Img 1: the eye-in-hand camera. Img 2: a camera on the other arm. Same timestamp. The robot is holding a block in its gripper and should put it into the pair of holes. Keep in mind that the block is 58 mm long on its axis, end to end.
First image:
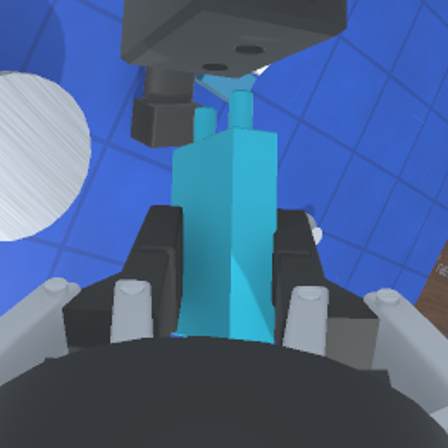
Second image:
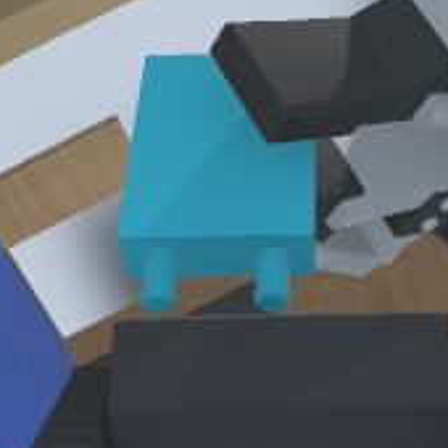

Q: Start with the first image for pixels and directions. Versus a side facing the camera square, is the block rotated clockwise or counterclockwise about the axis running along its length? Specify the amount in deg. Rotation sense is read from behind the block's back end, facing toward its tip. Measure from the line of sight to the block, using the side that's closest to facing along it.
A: 28° clockwise

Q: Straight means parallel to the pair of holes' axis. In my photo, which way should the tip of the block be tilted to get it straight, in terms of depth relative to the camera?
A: Toward the camera

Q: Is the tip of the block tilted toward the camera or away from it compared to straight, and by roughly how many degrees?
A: Away from the camera, 3°

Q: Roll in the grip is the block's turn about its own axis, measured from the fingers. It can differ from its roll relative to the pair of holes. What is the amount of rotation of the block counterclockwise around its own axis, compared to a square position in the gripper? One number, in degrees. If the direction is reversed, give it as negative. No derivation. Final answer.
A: -29

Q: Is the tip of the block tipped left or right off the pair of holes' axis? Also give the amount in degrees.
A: 1° left

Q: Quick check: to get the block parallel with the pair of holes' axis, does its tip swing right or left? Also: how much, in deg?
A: 1° right

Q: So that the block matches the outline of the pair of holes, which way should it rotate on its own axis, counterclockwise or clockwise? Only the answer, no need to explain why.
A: Counterclockwise

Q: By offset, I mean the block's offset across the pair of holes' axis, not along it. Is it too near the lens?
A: No
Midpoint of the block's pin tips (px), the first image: (222, 100)
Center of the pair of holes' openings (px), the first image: (231, 59)
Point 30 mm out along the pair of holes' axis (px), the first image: (227, 182)
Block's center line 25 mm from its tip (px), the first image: (220, 201)
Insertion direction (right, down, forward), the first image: [0.03, -1.00, -0.02]
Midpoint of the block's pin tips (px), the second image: (214, 304)
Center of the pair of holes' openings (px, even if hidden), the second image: (244, 352)
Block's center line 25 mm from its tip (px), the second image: (222, 192)
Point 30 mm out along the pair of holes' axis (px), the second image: (242, 210)
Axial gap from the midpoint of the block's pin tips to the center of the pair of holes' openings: 9 mm
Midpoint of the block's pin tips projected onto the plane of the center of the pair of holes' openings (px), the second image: (214, 352)
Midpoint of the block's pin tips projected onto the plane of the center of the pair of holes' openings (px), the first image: (223, 63)
